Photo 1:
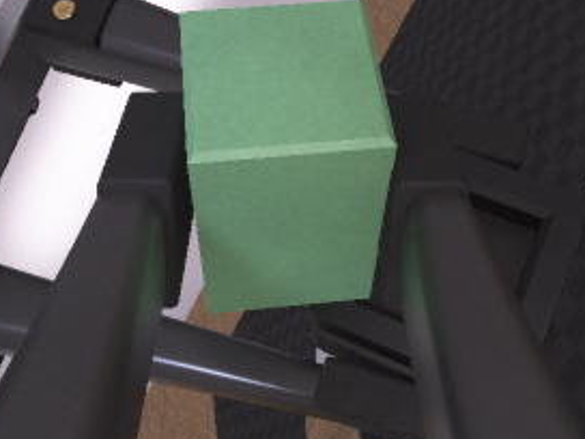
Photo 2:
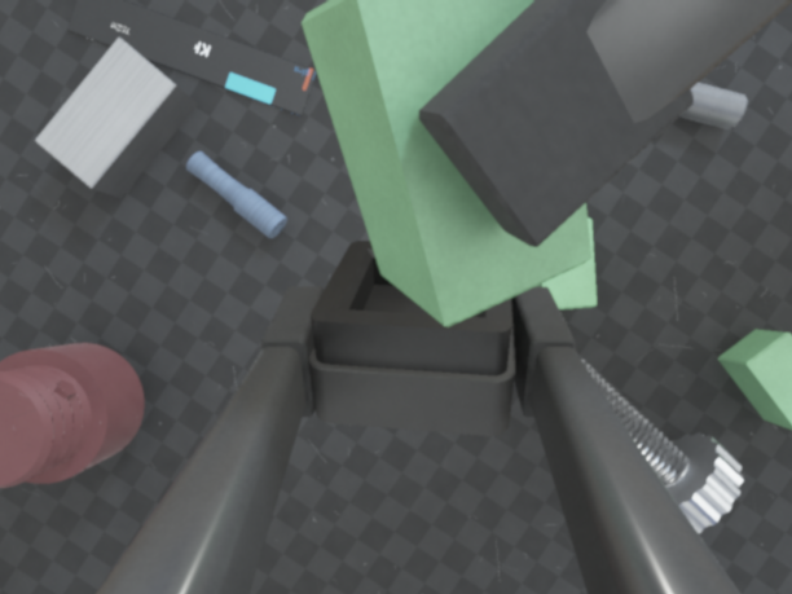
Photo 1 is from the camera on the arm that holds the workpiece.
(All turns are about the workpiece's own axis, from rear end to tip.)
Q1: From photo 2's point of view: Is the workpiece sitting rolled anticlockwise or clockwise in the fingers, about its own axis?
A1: anticlockwise
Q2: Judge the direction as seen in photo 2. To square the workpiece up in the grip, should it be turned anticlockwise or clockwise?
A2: clockwise
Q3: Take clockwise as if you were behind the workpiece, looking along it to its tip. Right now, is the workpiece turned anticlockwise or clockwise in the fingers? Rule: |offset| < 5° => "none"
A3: anticlockwise
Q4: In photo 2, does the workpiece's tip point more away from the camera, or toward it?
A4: away
